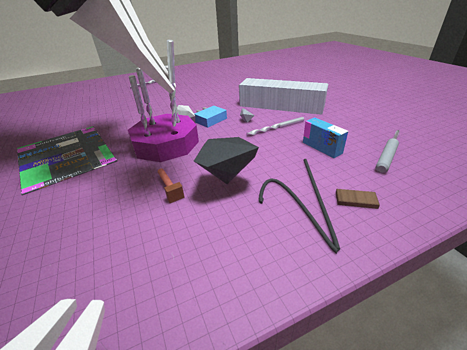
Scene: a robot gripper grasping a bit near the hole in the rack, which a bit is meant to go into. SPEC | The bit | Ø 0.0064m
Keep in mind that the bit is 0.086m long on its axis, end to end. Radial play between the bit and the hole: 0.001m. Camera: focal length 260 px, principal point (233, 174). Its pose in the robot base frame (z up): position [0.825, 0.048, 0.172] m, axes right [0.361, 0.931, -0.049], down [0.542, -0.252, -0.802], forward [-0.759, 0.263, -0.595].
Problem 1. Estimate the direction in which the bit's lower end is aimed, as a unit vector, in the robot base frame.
[-0.04, -0.13, -0.99]
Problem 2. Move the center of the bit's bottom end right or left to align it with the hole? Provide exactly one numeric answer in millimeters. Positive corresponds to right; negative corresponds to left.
-1.3
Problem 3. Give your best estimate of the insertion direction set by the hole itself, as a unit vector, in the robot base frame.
[0.00, 0.00, -1.00]
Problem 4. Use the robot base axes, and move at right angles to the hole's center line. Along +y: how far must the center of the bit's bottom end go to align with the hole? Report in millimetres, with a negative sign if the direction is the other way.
-1.6
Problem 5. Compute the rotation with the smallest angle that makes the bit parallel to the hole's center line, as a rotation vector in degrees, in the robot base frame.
[8, -2, 0]
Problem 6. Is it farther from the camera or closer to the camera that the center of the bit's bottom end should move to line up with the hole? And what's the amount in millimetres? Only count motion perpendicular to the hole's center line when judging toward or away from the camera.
Unclear from this view: somewhere between 7.0 mm closer and 4.0 mm farther. I'd look again from closer, or from another side.
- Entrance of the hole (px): (174, 132)
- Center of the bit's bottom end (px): (174, 125)
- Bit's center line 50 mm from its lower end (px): (171, 79)
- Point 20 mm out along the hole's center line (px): (170, 116)
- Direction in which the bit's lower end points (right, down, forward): [-0.09, 0.81, 0.58]
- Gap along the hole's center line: 7.8 mm
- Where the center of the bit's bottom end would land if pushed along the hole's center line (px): (175, 131)
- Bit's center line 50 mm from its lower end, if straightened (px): (164, 79)
